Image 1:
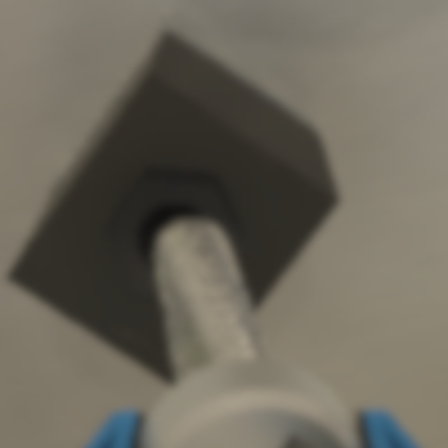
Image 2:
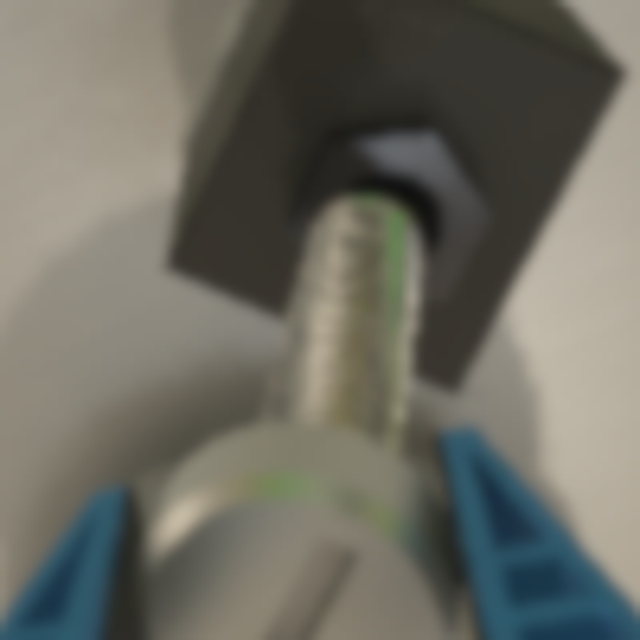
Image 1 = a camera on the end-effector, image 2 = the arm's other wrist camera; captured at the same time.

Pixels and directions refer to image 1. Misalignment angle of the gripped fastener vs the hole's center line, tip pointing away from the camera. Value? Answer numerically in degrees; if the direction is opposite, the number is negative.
1
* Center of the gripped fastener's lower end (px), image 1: (191, 252)
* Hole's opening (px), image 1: (174, 239)
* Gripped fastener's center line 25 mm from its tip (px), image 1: (209, 319)
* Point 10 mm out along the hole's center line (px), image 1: (171, 262)
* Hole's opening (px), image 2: (389, 222)
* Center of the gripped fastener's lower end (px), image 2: (366, 244)
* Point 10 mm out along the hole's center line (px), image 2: (396, 256)
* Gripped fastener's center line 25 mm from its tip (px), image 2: (346, 348)
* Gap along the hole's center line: 5.6 mm
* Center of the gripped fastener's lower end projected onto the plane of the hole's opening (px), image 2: (363, 226)
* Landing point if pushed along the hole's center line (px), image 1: (193, 240)

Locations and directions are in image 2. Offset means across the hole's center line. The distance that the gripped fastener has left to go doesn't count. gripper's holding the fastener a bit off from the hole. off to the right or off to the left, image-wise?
to the left

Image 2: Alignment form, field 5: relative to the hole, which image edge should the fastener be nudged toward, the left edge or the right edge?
Right edge
